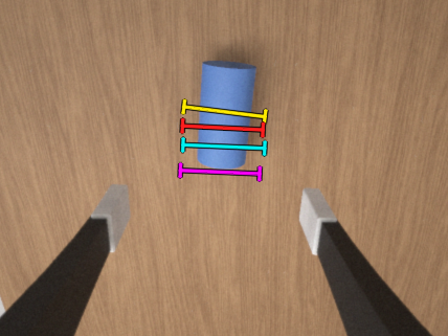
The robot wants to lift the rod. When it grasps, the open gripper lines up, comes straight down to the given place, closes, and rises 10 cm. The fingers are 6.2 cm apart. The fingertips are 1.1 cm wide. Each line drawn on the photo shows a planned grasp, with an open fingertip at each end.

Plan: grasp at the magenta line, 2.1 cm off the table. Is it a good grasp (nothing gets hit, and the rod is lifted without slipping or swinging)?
No
